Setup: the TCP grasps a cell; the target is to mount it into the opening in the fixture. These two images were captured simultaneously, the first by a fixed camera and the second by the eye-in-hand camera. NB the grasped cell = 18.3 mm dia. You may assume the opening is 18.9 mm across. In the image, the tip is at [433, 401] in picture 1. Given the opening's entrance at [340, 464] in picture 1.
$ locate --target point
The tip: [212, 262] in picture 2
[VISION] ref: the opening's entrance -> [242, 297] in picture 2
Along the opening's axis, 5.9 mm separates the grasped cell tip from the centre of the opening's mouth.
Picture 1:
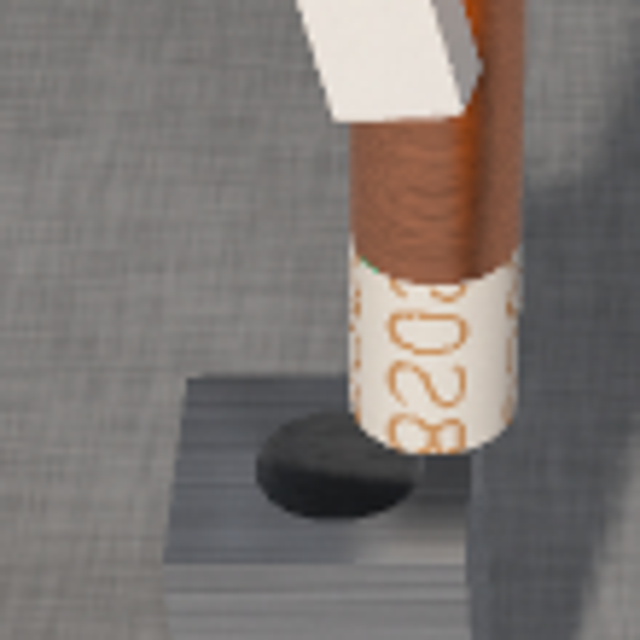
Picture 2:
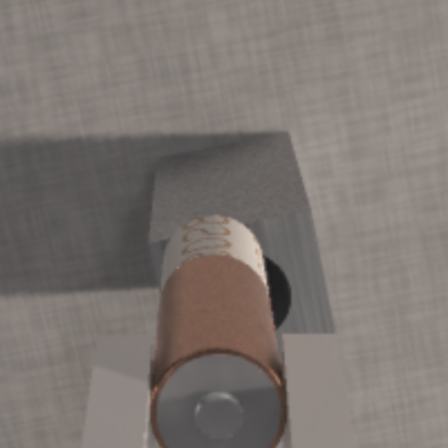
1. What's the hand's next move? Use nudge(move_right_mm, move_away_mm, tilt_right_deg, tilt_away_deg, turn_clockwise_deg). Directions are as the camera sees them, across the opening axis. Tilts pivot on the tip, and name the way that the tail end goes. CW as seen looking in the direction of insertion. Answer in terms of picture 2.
nudge(5.0, 9.8, 0, 3, 0)
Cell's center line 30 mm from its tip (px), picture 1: [436, 189]
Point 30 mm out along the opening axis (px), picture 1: [323, 252]
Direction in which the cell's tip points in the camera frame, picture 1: [0.02, 0.76, 0.65]
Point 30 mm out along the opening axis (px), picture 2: [248, 368]
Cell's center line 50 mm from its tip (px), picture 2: [217, 369]
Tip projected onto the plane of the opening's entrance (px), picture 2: [212, 251]
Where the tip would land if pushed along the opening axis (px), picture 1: [436, 442]
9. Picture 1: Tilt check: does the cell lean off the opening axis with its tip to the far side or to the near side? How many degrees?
Far side, 1°
